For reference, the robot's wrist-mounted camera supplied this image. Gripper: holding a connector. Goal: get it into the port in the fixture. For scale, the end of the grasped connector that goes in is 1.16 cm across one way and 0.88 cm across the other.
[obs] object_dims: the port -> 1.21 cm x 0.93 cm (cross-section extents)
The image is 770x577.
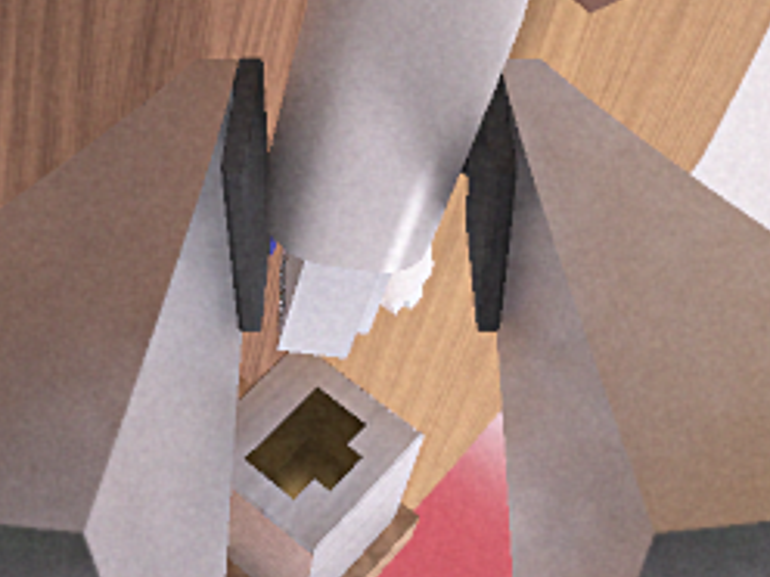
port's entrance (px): (306, 441)
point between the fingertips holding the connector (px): (369, 140)
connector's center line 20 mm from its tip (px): (358, 165)
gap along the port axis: 18.5 mm
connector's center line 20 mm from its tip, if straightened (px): (324, 189)
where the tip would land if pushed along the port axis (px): (302, 388)
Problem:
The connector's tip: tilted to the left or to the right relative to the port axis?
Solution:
left
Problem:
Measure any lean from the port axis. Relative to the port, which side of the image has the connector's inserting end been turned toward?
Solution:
Left
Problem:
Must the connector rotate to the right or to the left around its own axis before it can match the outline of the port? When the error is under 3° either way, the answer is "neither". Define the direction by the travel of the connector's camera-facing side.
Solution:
left
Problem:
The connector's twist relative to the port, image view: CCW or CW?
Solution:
CCW
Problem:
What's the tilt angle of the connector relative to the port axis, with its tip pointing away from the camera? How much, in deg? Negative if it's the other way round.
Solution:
-9
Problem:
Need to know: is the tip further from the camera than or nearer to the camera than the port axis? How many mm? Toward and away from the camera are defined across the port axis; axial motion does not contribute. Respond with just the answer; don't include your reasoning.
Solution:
6.5 mm further
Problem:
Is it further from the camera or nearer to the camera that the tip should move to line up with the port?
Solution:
nearer
